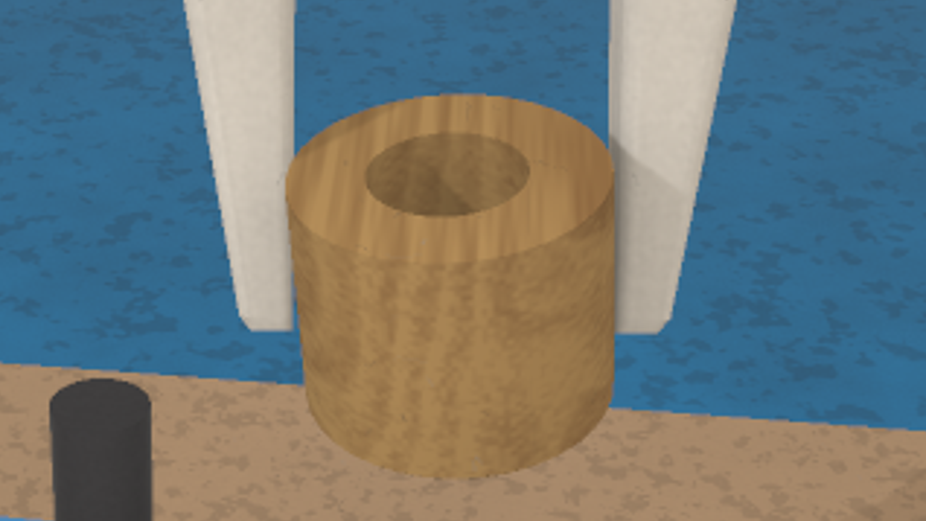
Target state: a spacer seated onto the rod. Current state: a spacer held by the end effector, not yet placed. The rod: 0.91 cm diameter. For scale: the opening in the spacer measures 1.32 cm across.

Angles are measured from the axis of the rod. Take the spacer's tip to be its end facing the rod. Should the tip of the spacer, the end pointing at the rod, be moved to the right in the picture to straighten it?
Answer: No
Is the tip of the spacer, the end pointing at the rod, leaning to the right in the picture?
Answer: Yes
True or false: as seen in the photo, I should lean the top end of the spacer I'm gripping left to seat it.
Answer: False
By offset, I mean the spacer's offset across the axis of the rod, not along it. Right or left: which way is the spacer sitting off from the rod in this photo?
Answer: right
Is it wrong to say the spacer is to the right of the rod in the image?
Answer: No
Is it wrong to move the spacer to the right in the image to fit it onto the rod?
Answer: Yes
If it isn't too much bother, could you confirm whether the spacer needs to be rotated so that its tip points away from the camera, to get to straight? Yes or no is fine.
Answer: No
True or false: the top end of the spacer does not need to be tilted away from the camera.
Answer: False
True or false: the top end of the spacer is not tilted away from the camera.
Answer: True
